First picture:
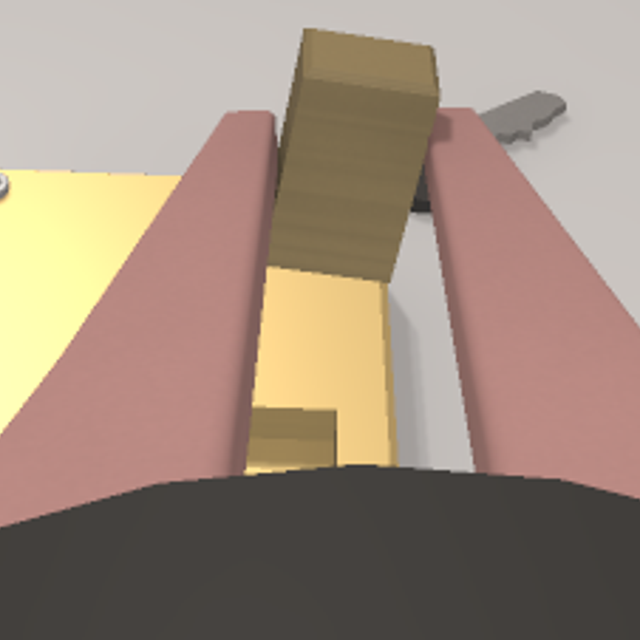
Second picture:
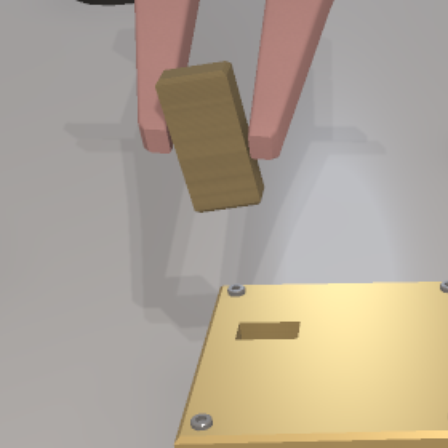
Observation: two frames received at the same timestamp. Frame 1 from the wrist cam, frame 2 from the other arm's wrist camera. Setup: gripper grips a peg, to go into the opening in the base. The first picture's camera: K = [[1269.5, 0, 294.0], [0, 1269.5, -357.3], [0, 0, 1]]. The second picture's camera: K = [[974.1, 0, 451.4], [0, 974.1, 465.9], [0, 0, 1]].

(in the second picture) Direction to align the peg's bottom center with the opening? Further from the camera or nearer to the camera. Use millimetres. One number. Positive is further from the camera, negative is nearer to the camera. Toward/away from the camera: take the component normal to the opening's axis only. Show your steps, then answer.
The second picture: bottom at (231, 202), opening at (268, 330)
The first picture: bottom at (324, 252), opening at (277, 437)
Let g be the gap along the axis, d the offset away from the second picture's camera, and s the offset to the right in the second picture
s ≈ -4.5 mm
In the second picture it looks 30.2 mm out along the axis: 0.86 g + 0.51 d + 0.01 s = 30.2
In the first picture it looks 19.4 mm out along the axis: 0.58 g - 0.8 d - 0.16 s = 19.4
Solving: g = 34.3 mm, d = 1.5 mm
Answer: -1.5
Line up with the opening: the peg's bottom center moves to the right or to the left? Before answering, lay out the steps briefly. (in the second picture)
Bottom at (231, 202), opening at (268, 330)
Gap along the axis ≈ 34.3 mm
Pushed straight in, it lands at (249, 329)
Its miss has a component of 18.0 px to the left
Scale that way ≈ 3.98 px/mm
Offset = 18.0 / 3.98 = 4.5 mm
Answer: right
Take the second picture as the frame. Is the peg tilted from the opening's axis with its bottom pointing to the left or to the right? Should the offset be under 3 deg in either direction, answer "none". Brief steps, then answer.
Bottom at (231, 202)
30 mm back along its center line: (192, 71)
If it were straight, that would be at (211, 69)
The difference has a component of 19.0 px to the left
At about 4.78 px/mm, that's 19.0 / 4.78 = 4.0 mm
Its tail end leans asin(4.0 / 30) = 8° that way, so its bottom points to the right
Answer: right
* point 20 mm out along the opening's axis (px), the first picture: (282, 330)
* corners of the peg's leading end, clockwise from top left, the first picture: (270, 223), (378, 238), (381, 281), (268, 266)
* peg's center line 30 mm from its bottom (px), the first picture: (371, 57)
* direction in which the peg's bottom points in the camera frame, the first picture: [-0.17, 0.91, 0.37]
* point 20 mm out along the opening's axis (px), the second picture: (258, 259)
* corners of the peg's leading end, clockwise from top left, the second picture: (204, 201), (261, 192), (258, 204), (200, 212)
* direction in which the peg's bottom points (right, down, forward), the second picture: [0.13, 0.76, 0.64]
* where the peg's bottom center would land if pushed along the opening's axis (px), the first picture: (313, 442)
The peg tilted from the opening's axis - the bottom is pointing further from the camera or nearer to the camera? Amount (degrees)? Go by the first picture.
nearer, 1 deg
